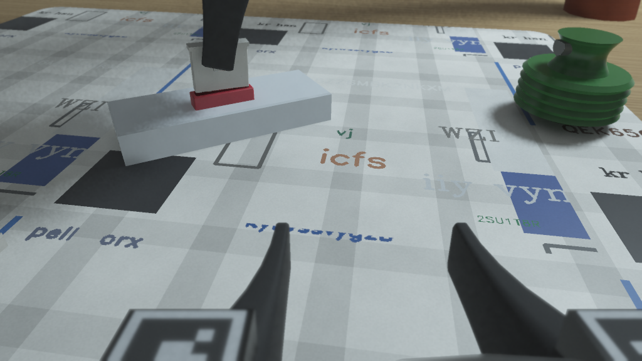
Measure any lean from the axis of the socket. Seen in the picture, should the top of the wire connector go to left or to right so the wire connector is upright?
left
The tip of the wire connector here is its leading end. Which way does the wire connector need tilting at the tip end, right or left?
Right
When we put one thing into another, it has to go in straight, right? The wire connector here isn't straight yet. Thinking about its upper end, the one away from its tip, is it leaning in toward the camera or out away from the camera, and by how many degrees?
In toward the camera, 3 degrees.
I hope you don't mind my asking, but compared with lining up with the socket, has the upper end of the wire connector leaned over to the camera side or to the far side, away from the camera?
Camera side
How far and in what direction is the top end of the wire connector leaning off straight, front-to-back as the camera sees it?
3° toward the camera
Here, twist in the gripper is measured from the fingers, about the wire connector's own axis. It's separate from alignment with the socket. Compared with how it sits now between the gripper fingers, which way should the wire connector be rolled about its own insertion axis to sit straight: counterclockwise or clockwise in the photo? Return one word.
clockwise
